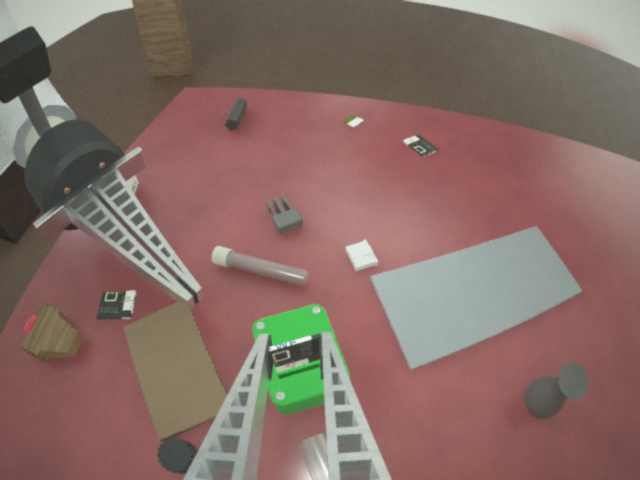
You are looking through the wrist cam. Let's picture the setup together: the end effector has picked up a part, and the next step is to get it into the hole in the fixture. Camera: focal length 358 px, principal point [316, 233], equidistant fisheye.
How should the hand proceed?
It's lined up and straight, so guide it straight in.
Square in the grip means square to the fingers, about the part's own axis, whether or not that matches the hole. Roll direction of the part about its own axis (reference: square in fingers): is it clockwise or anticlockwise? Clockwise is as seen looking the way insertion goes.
anticlockwise
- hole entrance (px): [299, 371]
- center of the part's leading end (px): [298, 364]
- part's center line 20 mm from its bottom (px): [295, 351]
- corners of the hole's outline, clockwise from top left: [277, 375], [319, 363], [320, 366], [279, 378]
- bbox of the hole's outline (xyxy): [277, 363, 320, 378]
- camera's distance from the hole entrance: 20.7 cm
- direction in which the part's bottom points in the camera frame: [0.01, 0.64, 0.77]
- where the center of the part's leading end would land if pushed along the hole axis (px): [299, 371]
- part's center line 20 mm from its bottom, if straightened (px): [295, 351]
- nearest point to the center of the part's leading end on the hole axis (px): [297, 364]
